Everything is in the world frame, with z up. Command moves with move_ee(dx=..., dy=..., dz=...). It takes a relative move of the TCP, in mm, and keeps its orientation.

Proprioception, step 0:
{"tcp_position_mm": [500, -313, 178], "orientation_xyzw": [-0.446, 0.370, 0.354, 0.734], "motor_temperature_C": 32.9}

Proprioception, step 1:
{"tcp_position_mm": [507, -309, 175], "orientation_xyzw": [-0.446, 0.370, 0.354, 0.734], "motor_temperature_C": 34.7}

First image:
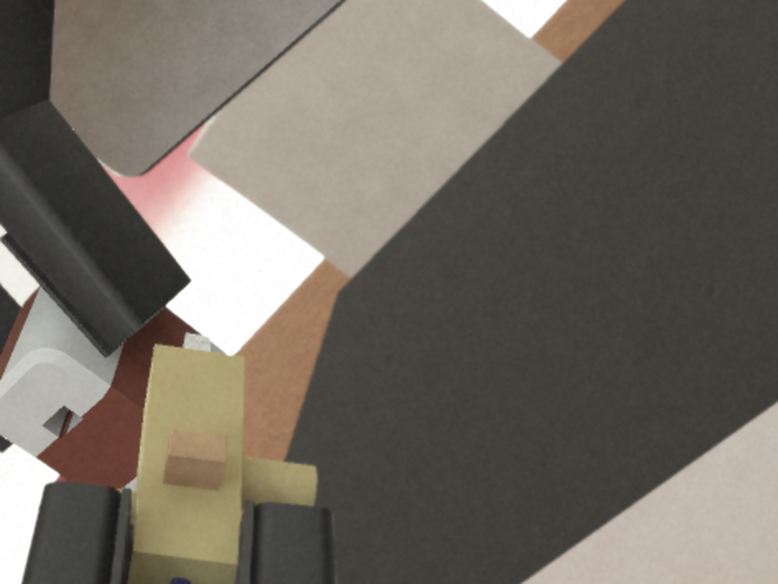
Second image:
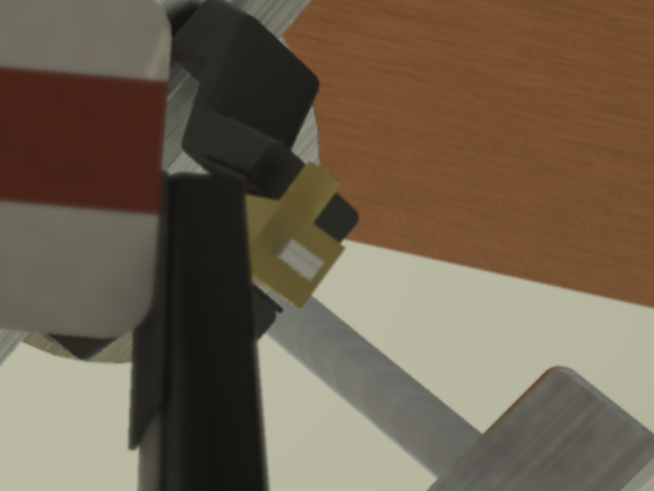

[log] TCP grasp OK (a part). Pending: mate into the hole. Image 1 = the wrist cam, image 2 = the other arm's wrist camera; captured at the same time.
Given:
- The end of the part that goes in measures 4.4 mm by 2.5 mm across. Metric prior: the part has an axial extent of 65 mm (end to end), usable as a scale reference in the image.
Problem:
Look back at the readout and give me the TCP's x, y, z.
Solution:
[507, -309, 175]

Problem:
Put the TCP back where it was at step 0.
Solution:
move_ee(dx=-7, dy=-4, dz=3)
